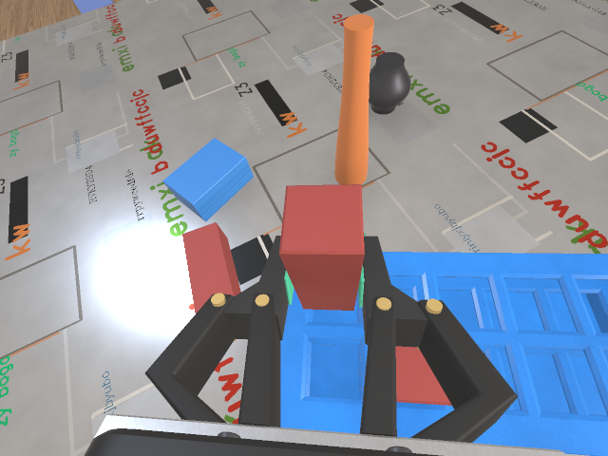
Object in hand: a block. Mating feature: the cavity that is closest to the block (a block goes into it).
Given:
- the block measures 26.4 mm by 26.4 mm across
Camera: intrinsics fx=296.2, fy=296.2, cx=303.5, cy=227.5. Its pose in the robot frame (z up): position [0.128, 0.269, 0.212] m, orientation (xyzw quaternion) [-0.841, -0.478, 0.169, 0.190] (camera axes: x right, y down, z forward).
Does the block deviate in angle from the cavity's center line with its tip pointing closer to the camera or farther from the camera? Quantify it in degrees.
0.2 degrees farther

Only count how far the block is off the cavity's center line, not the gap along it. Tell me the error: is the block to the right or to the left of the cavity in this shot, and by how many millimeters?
To the left, 2 millimeters

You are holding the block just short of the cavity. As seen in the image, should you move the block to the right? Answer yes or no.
Yes

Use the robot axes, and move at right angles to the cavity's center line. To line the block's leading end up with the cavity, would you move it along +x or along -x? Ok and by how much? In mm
5 mm +x

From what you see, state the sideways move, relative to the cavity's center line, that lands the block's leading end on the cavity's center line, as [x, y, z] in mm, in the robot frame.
[4.5, 0.3, 0.0]

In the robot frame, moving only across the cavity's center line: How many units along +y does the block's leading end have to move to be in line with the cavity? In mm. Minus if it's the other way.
0

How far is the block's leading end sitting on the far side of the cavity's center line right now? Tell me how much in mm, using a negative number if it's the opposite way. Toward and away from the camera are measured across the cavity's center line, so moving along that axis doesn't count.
4

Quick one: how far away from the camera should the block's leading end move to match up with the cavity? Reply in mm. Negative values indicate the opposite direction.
-4
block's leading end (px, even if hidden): (328, 285)
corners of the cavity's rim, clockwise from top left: (310, 273), (358, 274), (359, 323), (308, 321)
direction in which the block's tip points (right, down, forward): [0.10, 0.48, 0.87]
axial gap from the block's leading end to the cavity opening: 9 mm
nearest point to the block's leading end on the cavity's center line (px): (333, 292)
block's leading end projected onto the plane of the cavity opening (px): (329, 290)
